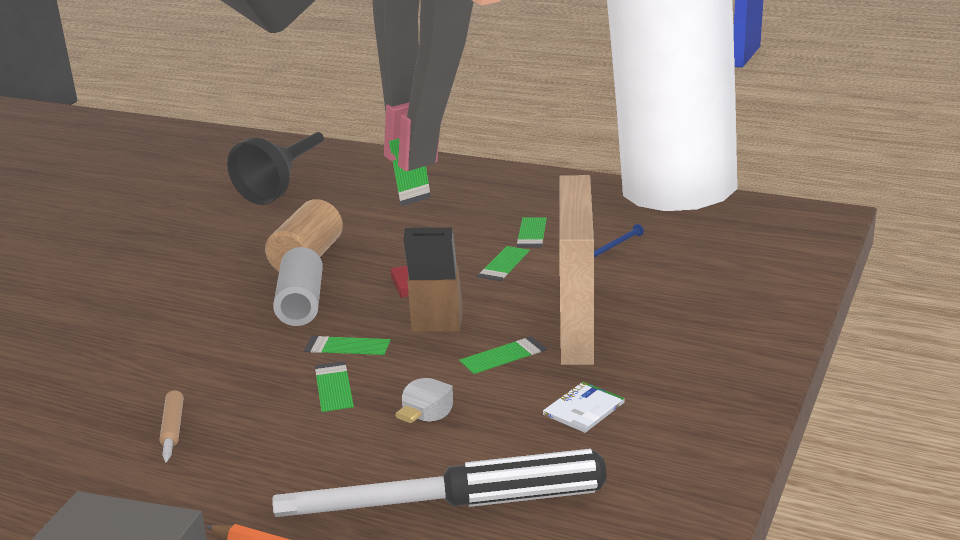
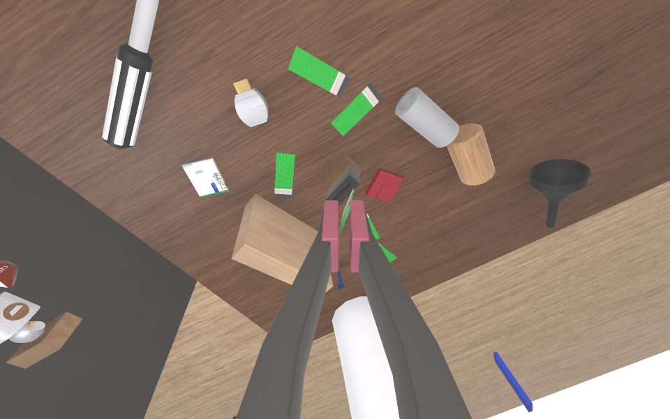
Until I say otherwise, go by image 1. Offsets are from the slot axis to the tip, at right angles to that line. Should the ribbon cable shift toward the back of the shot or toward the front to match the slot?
Toward the front

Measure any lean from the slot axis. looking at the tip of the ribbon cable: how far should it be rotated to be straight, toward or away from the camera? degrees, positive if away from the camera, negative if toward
-4°

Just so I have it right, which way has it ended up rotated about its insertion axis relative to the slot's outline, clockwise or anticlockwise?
Anticlockwise

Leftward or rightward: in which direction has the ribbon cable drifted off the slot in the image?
Leftward

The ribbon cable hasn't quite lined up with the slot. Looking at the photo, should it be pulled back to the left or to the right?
It should be pulled back to the right.

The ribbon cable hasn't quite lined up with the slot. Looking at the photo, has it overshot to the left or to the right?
It has overshot to the left.

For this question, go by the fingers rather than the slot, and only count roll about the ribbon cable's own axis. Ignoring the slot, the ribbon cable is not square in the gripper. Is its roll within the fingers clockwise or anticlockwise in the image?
Clockwise

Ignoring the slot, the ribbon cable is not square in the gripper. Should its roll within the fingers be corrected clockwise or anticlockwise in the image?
Anticlockwise

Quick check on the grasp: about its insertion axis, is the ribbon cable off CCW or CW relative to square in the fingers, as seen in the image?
CW
